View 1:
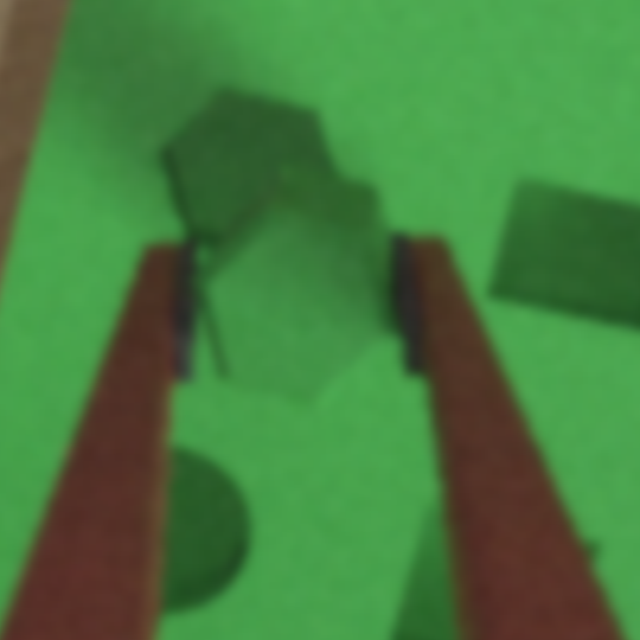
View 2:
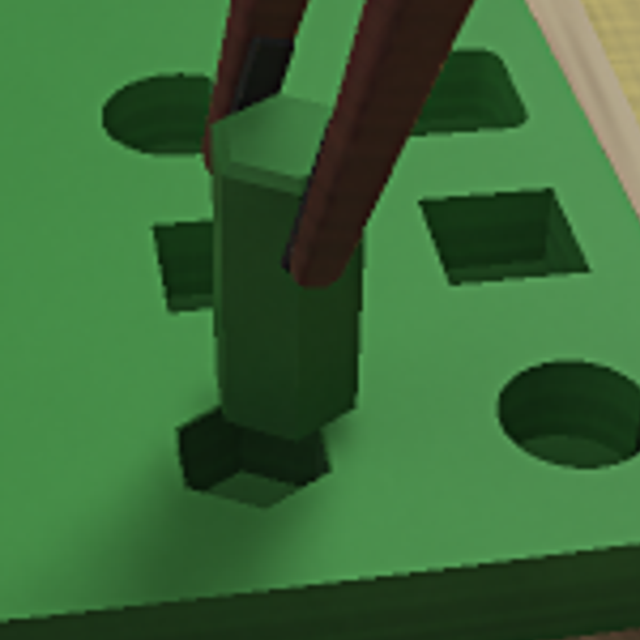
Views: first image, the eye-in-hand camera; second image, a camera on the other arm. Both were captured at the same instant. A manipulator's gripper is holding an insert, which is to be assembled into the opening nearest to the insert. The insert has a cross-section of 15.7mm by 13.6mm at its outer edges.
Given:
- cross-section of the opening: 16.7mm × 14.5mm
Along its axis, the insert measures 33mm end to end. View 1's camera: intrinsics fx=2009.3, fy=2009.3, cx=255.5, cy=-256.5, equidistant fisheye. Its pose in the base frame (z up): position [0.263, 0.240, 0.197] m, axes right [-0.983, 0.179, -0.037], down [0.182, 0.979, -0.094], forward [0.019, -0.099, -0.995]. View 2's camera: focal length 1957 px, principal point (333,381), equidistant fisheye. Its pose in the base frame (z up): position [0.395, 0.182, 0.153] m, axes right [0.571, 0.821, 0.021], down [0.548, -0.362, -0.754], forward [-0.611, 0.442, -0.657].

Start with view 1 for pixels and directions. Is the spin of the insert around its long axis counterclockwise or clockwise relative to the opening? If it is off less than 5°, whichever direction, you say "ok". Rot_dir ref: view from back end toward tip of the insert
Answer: ok

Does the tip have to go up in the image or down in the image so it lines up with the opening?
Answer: Up

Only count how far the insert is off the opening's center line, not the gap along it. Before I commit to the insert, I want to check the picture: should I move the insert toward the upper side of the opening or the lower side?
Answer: Move it toward the upper side in the picture.

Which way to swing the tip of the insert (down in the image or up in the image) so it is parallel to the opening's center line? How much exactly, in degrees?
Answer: 1° up

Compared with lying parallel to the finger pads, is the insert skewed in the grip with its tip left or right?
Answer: Right

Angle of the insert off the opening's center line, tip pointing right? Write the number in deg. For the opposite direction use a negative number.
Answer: 2

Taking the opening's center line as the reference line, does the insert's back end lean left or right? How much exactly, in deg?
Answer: 2° left

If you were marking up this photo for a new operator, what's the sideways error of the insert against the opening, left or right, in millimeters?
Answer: Right, 5.9 mm

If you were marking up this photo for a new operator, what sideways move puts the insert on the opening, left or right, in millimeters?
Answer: Left, 5.9 mm
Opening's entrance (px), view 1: (250,177)
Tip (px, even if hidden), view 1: (316,245)
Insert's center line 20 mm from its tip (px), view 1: (304,281)
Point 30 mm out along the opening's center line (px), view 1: (233,225)
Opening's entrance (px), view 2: (252,449)
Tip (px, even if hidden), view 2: (284,395)
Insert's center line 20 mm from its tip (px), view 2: (287,245)
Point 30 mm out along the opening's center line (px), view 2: (250,207)
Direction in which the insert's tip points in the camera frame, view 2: [-0.03, 0.73, 0.69]
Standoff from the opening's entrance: 0.4 mm
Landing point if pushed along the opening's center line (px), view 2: (284,398)
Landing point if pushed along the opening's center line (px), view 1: (316,244)

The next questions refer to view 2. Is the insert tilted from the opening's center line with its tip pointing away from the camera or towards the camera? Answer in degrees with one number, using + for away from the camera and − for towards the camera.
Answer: 2

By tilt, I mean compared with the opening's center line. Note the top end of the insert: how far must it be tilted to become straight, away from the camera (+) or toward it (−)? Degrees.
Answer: 2°
